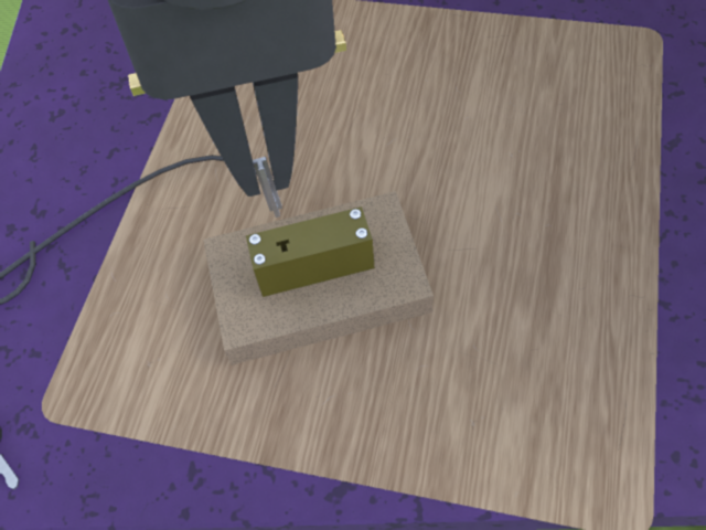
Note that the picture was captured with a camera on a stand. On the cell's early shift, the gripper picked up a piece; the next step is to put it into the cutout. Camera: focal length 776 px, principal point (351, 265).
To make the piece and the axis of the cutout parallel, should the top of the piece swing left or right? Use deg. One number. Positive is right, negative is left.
3

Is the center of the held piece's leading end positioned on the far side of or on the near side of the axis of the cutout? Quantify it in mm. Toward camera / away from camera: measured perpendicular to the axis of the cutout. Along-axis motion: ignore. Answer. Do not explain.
3.6 mm to the far side

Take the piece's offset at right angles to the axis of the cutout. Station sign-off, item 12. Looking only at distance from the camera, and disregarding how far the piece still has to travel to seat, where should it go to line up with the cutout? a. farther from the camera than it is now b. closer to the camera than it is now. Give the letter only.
b

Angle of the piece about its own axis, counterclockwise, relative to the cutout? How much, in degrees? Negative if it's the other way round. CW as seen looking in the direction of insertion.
0
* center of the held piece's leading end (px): (276, 212)
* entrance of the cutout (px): (283, 246)
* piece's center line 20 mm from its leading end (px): (270, 192)
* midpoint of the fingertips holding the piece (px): (267, 189)
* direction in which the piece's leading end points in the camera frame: [0.11, 0.51, 0.86]
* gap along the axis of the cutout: 31.9 mm
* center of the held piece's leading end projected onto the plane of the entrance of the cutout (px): (284, 241)
